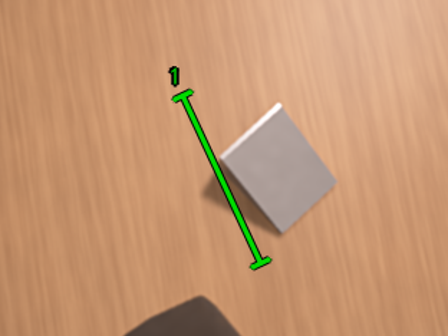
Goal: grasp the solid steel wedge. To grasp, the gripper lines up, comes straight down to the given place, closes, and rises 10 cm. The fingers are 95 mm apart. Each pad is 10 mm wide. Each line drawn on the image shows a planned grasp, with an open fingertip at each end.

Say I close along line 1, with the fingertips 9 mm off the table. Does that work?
No
